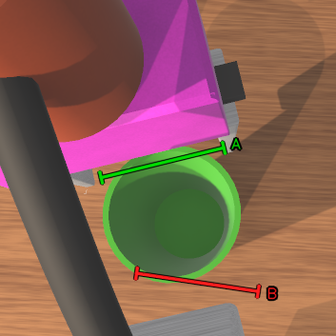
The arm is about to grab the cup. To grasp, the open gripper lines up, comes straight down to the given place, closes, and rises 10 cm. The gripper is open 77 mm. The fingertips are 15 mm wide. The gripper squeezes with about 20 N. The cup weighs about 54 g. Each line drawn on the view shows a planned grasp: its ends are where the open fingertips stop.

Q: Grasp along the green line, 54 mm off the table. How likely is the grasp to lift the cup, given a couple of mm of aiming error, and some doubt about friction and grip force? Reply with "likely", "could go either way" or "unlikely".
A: unlikely
